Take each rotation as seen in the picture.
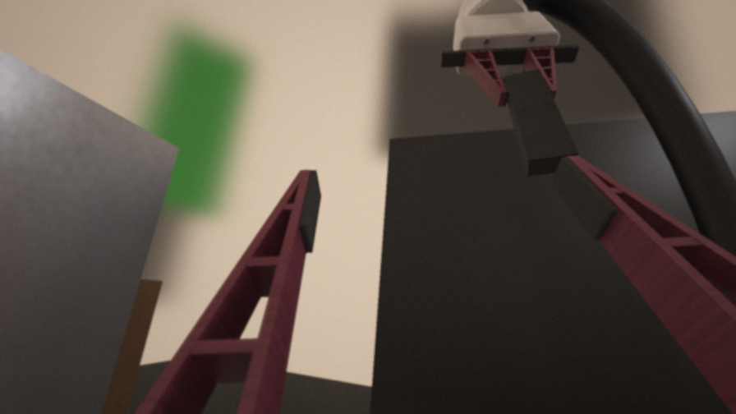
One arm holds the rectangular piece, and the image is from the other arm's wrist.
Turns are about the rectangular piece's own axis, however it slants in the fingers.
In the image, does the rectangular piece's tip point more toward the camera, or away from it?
toward
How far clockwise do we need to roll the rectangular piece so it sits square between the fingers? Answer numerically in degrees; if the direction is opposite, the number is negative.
12
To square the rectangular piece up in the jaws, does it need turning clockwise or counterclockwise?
clockwise
